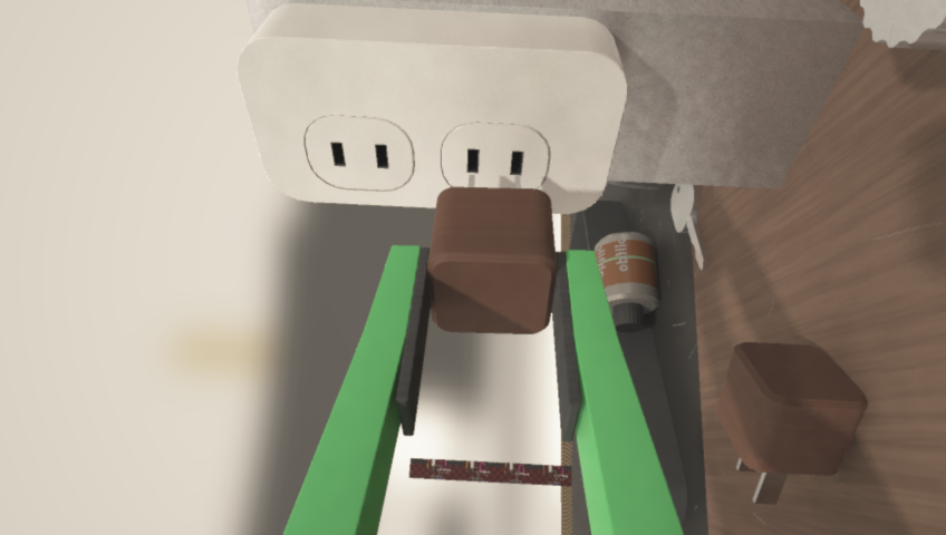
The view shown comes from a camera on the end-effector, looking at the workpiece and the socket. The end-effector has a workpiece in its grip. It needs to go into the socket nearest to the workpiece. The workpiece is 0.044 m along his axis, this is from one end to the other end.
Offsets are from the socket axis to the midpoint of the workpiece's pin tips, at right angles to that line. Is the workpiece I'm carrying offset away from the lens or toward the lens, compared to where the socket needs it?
It's offset away from the lens.
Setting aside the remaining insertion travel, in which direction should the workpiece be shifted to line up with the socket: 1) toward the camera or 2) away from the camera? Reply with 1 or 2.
1
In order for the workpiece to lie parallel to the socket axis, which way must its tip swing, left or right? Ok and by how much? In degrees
0°
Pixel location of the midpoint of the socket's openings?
(495, 162)
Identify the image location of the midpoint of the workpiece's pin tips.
(494, 183)
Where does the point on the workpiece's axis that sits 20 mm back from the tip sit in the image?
(493, 230)
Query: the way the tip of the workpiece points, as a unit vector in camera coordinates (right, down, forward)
[0.04, -0.71, 0.70]
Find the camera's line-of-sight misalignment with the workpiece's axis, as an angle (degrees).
36
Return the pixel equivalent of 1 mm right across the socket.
3.4
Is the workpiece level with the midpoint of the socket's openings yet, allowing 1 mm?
No
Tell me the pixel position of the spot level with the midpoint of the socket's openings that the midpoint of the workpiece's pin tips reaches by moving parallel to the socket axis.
(494, 165)
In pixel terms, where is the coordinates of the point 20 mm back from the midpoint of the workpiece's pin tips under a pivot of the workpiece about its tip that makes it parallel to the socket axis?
(493, 230)
